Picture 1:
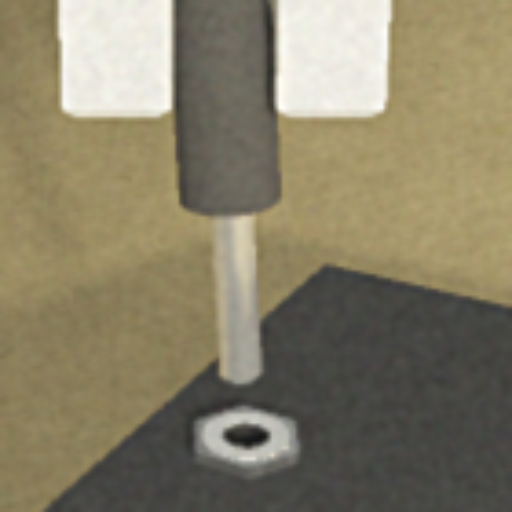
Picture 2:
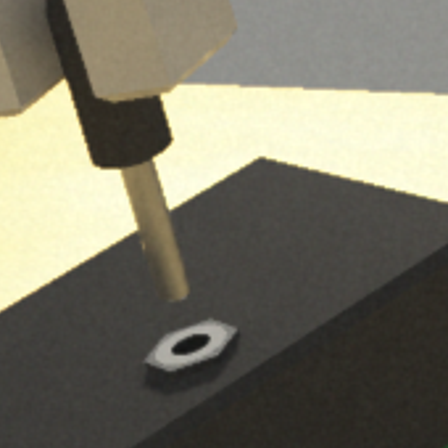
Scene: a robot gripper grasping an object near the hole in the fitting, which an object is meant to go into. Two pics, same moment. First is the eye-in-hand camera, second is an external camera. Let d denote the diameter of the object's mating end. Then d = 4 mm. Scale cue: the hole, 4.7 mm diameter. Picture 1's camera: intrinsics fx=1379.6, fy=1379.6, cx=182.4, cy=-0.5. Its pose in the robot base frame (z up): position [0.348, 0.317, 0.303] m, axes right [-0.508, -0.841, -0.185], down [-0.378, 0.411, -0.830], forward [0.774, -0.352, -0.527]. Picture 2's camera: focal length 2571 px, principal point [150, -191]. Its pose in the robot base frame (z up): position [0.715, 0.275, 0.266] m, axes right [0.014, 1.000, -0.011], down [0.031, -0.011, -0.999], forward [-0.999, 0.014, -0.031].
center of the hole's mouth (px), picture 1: [246, 436]
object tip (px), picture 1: [240, 376]
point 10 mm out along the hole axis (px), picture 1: [247, 340]
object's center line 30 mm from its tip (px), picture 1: [222, 71]
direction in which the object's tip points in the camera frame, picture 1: [0.06, 0.97, 0.23]
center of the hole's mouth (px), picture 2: [190, 344]
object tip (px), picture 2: [176, 296]
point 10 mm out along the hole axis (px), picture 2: [161, 265]
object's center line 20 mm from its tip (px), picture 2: [127, 133]
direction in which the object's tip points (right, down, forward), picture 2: [0.27, 0.93, 0.25]
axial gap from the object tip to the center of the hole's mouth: 0.0062 m
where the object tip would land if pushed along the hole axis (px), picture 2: [194, 345]
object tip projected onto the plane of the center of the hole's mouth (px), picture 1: [240, 434]
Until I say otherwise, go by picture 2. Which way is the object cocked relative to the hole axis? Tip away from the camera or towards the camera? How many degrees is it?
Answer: away, 2°
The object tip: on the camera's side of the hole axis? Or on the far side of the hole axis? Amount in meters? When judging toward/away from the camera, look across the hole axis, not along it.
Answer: camera's side, 0.0005 m
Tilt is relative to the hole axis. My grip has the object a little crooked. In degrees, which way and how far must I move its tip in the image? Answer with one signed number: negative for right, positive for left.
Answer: -3°
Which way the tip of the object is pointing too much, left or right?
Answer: It points too much to the left.
